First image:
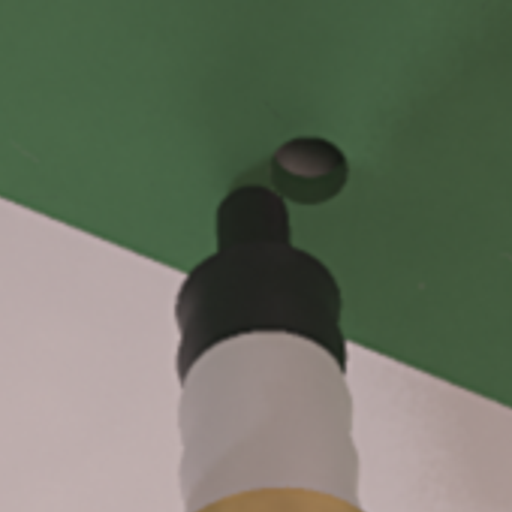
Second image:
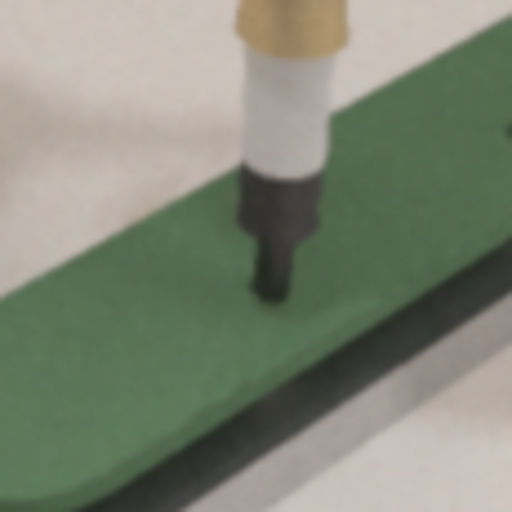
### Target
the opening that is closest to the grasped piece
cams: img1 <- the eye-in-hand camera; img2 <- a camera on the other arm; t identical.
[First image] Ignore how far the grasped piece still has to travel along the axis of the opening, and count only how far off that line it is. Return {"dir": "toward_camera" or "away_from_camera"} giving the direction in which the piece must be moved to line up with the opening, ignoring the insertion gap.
{"dir": "toward_camera"}
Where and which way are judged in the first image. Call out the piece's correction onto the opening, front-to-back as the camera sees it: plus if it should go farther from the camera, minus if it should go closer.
-2.4 mm
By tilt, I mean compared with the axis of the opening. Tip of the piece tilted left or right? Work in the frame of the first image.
Left
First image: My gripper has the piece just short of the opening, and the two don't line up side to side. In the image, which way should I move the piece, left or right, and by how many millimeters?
Right, 3.9 mm
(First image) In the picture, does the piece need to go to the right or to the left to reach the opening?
It needs to go to the right.
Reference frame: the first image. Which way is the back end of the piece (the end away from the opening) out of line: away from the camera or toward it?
Away from the camera
